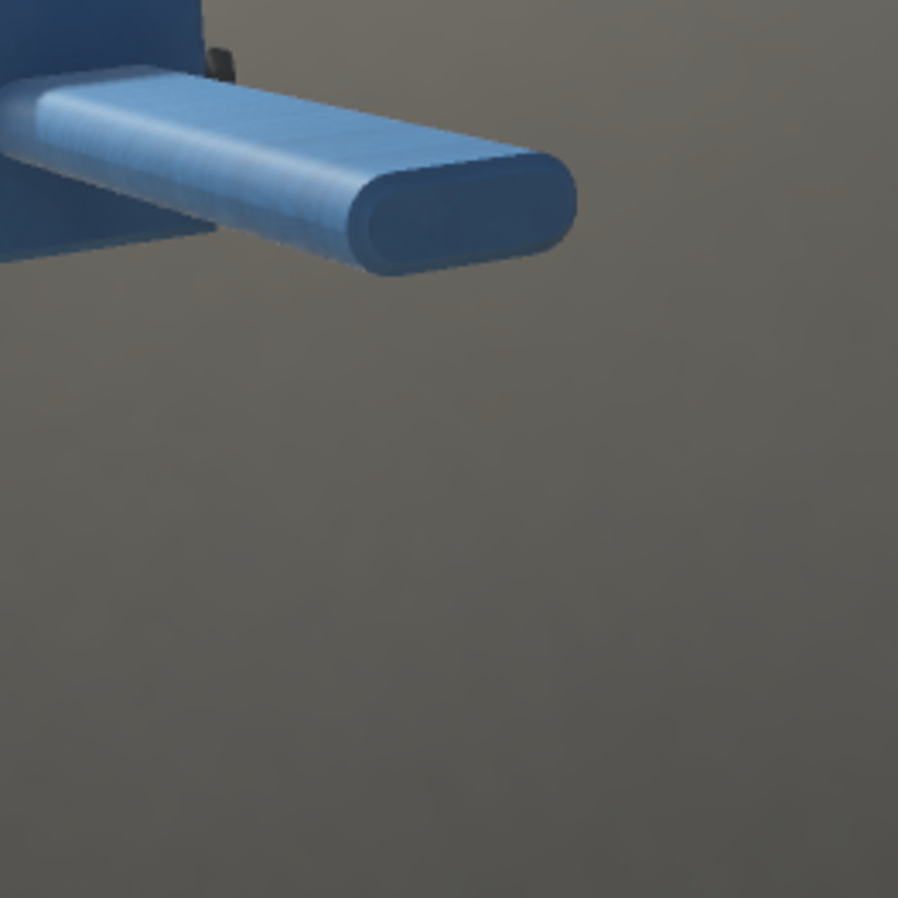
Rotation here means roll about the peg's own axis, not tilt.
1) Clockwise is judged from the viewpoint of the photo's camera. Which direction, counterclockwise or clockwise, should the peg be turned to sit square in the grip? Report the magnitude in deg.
9° clockwise

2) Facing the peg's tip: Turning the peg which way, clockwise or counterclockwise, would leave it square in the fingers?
clockwise

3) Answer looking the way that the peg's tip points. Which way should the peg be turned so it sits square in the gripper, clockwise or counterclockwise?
counterclockwise
